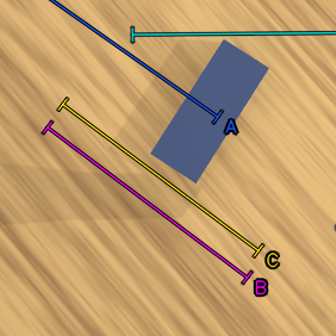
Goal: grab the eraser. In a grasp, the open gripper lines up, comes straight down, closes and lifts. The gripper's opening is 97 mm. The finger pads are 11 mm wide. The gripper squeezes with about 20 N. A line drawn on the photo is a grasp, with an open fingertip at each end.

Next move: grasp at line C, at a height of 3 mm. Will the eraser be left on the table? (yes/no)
yes
